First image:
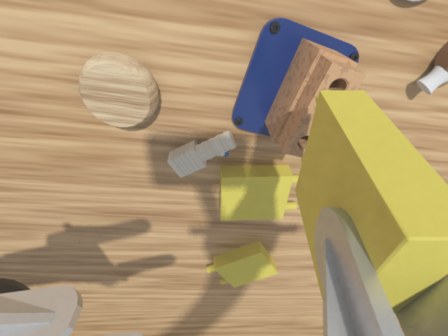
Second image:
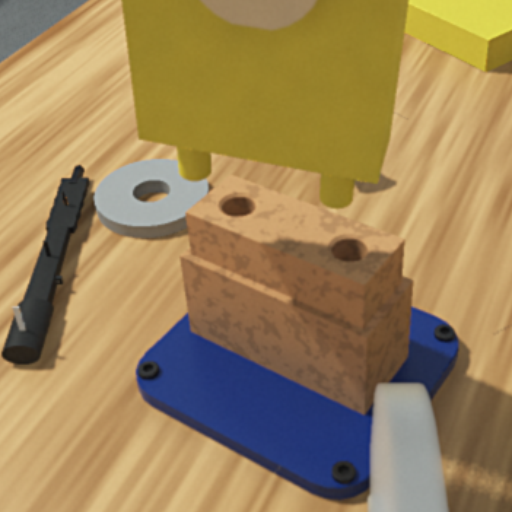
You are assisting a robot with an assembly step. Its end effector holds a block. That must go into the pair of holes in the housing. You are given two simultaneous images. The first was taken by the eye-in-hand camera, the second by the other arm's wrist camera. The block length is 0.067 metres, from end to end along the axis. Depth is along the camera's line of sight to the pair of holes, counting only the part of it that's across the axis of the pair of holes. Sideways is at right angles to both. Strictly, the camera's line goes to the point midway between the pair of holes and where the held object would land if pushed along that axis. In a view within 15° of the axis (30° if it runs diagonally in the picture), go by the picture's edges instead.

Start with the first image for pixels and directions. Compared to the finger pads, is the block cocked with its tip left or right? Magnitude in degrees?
0°
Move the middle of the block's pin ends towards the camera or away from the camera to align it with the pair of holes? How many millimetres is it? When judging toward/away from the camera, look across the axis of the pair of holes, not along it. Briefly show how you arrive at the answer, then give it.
The first image: tip at (315, 130), pair of holes at (320, 117)
The second image: tip at (264, 185), pair of holes at (292, 225)
Let g be the gap along the axis, d the offset away from the first image's camera, and s the offset to the right in the first image
s ≈ -5.1 mm
In the first image it looks 3.1 mm out along the axis: 0.58 g + 0.81 d + 0.03 s = 3.1
In the second image it looks -5.4 mm across the axis (right is positive): 0.9 d - 0.43 s = -5.4
Solving: g = 17.4 mm, d = -8.4 mm
=> 8.4 mm away
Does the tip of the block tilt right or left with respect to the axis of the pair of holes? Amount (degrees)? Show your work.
Tip at (315, 130)
50 mm back along its center line: (360, 233)
If it were straight, that would be at (380, 223)
The difference has a component of 22.7 px left
At about 3.89 px/mm, that's 22.7 / 3.89 = 5.8 mm
Its back end leans asin(5.8 / 50) = 7° that way, so its tip points right
=> 7° right
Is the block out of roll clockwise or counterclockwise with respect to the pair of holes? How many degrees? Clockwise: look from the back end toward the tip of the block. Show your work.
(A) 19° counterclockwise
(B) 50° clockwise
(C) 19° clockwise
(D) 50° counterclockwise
Across its tip, its midline runs from (307, 131) to (323, 130)
Matched to the pair of holes, that would run from (308, 128) to (322, 133)
So it's rolled about 19° counterclockwise
=> A
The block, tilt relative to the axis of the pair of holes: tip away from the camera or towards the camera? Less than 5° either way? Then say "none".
none
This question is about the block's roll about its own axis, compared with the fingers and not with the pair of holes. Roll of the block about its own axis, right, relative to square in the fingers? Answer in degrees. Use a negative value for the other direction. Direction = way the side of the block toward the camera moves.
0
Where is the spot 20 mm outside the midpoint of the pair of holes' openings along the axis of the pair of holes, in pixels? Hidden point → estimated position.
(337, 138)
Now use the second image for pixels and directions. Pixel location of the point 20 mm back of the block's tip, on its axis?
(265, 109)
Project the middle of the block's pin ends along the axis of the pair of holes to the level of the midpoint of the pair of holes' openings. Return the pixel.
(268, 249)
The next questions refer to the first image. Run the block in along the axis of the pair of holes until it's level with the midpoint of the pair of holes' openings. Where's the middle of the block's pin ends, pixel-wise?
(302, 113)
